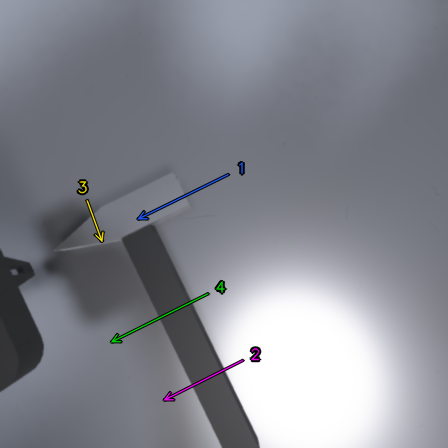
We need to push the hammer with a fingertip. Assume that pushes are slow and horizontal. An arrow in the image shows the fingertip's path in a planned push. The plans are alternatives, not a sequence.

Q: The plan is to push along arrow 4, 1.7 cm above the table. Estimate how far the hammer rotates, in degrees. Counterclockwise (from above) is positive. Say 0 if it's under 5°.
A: -42

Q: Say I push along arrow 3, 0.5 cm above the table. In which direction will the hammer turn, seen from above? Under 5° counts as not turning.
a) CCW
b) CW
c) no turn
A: a
